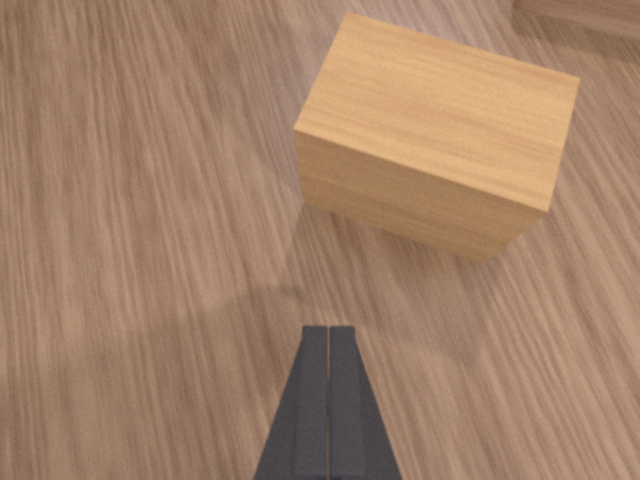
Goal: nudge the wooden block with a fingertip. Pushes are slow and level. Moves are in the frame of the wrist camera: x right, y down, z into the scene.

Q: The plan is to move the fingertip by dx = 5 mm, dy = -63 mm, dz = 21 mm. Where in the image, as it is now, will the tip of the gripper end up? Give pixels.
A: [344, 121]

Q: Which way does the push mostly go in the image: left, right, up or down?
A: up

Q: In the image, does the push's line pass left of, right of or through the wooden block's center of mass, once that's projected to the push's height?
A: Left of it

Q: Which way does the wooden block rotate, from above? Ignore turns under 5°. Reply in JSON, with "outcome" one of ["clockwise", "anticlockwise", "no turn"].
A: {"outcome": "clockwise"}
